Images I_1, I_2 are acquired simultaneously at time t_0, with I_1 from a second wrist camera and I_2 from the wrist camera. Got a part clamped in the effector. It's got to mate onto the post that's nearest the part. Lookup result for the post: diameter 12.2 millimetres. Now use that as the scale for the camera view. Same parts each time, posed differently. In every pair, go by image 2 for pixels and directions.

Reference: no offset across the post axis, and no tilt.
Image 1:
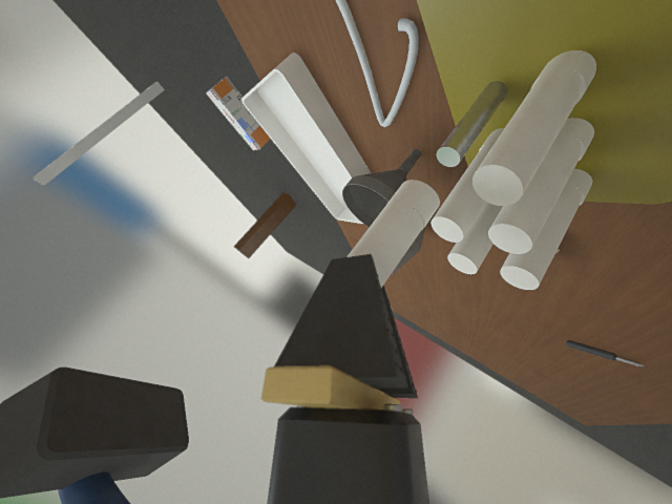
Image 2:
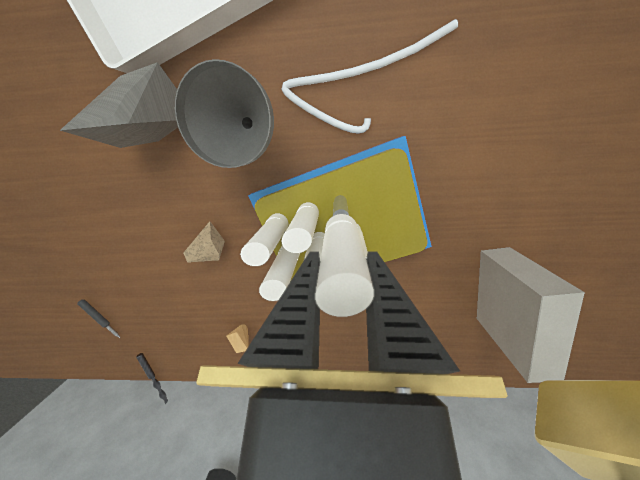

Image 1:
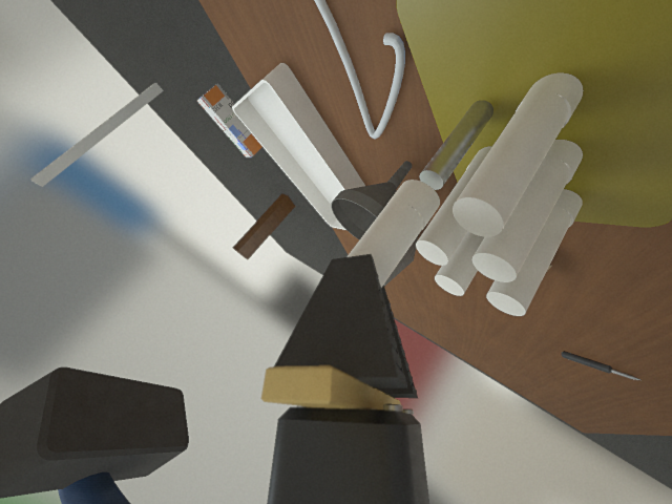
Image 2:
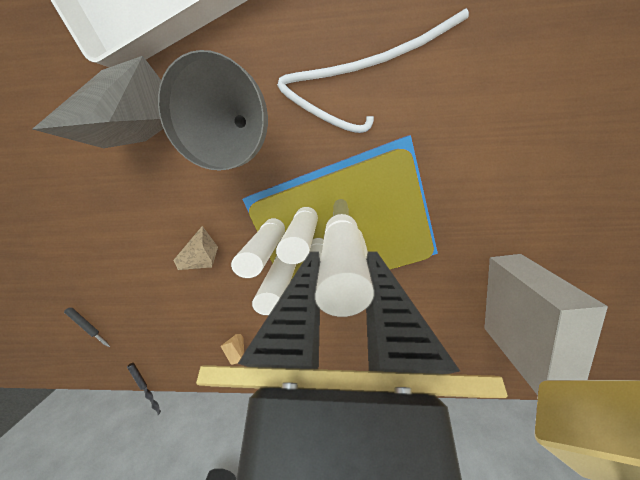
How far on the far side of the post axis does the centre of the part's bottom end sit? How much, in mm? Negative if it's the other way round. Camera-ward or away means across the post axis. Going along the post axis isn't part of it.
0.0
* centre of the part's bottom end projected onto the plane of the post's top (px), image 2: (341, 224)
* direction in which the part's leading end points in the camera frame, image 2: [0.07, -0.36, 0.93]
